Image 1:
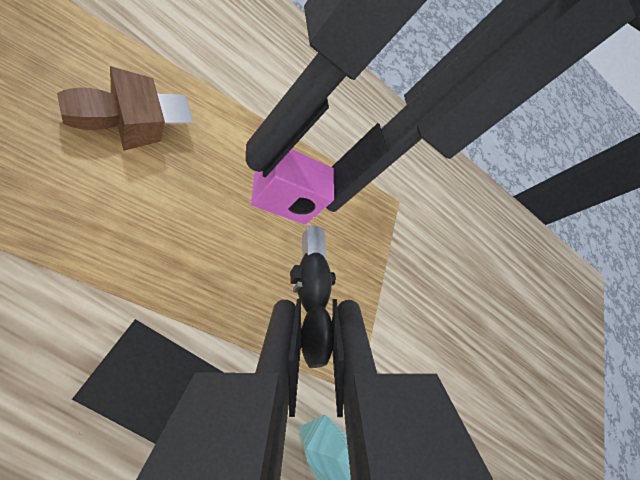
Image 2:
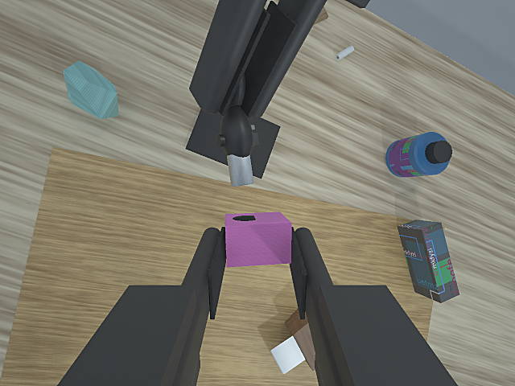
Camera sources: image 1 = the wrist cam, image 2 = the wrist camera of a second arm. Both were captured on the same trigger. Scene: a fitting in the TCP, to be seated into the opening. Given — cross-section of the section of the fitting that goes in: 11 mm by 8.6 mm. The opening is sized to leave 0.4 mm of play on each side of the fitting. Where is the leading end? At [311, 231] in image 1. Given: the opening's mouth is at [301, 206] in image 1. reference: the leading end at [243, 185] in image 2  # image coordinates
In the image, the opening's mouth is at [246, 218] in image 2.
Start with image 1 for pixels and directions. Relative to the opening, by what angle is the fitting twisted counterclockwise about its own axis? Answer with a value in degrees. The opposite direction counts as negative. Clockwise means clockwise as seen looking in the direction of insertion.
+17

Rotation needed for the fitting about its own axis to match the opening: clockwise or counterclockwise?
clockwise

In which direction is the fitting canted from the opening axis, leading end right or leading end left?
left

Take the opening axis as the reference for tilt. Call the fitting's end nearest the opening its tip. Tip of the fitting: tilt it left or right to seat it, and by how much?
Right by 3°

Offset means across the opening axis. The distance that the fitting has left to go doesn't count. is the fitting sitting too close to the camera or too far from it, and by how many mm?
too close to the camera, 5.3 mm

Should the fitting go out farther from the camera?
Yes

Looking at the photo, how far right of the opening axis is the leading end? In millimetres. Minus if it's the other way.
+4.8

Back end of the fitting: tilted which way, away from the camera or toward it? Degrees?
Away from the camera, 7°

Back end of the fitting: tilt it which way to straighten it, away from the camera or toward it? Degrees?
Toward the camera, 7°
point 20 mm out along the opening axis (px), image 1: [299, 244]
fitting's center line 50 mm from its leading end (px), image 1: [317, 356]
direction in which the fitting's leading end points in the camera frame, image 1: [-0.05, -0.91, 0.41]
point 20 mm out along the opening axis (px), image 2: [245, 175]
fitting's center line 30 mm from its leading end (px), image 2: [233, 117]
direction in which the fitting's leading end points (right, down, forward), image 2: [0.14, 0.99, 0.06]
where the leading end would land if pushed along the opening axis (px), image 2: [244, 221]
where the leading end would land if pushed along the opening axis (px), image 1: [312, 199]
